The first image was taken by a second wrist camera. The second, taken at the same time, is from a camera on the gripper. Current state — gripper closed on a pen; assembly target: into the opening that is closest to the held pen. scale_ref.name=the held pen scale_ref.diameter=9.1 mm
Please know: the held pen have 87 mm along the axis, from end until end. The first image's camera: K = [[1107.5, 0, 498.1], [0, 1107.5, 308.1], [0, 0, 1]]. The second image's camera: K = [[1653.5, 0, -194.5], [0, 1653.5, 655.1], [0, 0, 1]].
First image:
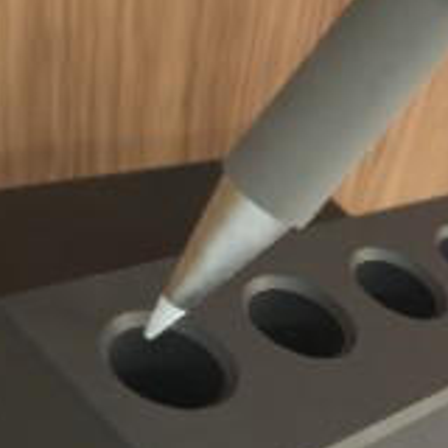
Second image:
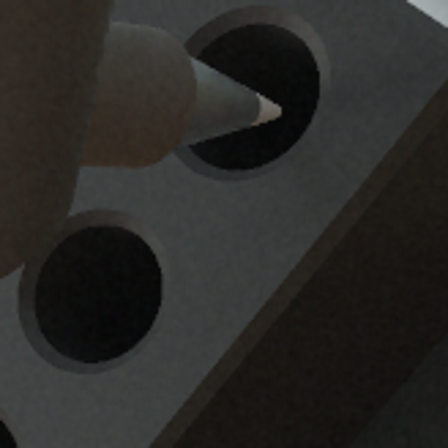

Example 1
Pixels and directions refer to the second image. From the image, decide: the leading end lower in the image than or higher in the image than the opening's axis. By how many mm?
2 mm lower
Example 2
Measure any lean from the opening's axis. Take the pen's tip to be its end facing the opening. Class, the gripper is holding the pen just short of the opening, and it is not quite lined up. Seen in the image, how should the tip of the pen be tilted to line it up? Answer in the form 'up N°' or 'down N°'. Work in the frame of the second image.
down 9°
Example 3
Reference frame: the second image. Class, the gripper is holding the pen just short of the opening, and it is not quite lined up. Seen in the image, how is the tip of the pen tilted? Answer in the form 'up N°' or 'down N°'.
up 9°
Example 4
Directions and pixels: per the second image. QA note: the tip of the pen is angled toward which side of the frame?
Right
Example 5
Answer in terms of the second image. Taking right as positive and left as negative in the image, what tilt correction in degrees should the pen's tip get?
-14°
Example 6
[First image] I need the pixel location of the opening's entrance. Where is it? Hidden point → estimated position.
(171, 358)
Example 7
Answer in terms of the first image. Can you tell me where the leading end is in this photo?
(147, 335)
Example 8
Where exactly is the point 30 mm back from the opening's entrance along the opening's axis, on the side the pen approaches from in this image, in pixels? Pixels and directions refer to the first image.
(300, 87)
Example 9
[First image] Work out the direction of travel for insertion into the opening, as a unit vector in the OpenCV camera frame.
[-0.48, 0.74, 0.47]
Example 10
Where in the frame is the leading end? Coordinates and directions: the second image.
(275, 111)
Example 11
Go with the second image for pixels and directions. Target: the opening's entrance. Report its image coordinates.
(243, 93)
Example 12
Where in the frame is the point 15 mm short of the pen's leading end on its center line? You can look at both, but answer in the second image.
(162, 100)
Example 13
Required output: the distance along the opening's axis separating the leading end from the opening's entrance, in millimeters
0
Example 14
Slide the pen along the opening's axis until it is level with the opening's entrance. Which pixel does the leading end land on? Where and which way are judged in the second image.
(277, 112)
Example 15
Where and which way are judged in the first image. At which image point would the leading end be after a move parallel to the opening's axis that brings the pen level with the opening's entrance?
(146, 337)
